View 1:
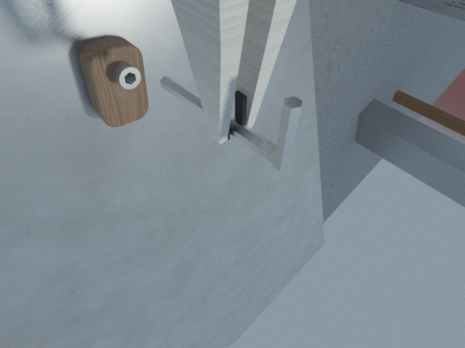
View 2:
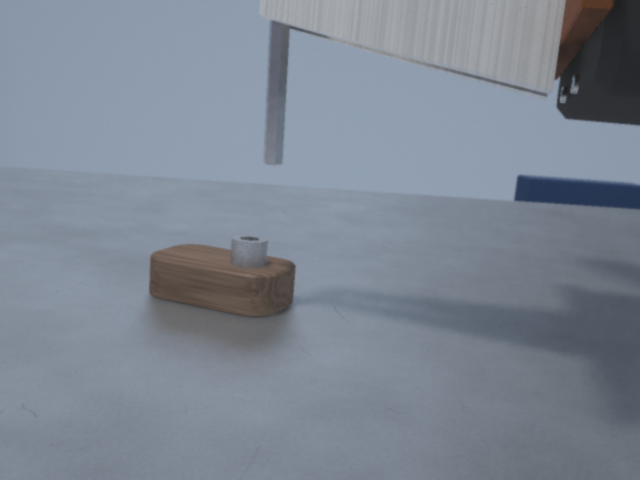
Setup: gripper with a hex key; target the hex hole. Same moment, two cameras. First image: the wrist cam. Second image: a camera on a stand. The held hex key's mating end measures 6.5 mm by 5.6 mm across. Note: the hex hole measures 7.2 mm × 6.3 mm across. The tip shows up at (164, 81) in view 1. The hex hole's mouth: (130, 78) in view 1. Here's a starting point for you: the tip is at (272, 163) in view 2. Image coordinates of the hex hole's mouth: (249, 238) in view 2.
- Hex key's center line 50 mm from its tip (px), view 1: (238, 130)
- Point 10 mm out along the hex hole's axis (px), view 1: (139, 86)
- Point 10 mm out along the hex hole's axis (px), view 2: (251, 209)
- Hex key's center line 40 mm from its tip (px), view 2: (279, 34)
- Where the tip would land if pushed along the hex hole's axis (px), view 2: (266, 245)
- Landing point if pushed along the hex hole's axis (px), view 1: (137, 60)

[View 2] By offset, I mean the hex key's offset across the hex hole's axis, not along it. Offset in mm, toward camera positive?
8.7 mm

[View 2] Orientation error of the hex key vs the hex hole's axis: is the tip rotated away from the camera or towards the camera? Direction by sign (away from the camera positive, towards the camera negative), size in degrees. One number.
+3

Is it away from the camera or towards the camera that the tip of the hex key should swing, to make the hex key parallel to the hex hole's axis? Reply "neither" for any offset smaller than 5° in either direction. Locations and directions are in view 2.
neither

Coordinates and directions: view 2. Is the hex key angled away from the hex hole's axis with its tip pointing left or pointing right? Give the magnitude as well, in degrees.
Right, 1°

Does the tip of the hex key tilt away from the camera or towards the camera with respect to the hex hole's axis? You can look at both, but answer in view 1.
Towards

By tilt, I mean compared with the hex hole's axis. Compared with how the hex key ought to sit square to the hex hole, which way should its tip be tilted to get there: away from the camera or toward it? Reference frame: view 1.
Away from the camera
